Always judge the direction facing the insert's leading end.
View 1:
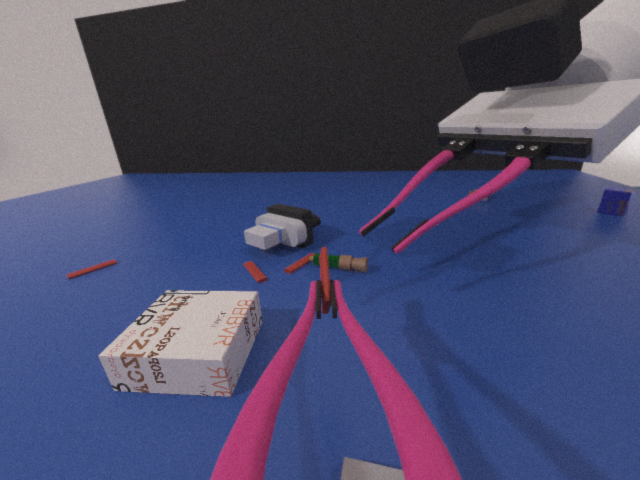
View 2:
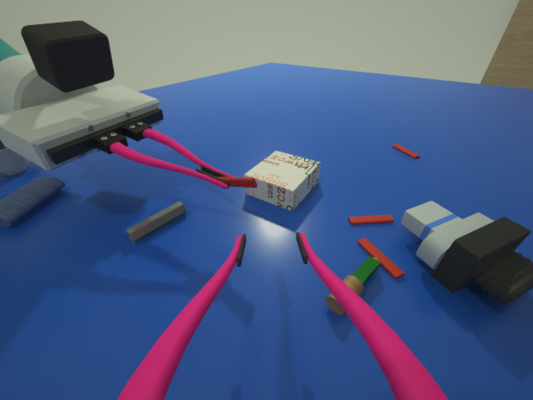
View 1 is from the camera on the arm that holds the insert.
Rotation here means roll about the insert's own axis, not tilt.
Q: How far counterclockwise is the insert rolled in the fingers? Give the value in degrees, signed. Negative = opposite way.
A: 13
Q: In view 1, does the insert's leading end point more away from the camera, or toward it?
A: Away
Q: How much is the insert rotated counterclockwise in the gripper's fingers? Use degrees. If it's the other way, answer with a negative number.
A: 13
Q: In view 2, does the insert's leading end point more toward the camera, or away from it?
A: Toward
